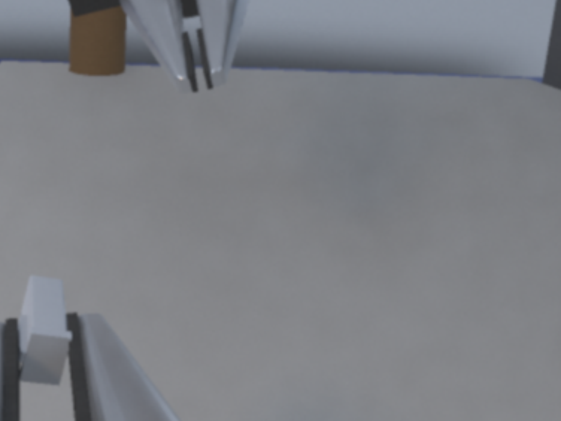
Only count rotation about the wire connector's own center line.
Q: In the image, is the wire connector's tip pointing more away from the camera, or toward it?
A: Away

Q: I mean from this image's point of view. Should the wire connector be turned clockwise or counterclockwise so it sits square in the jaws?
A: Counterclockwise
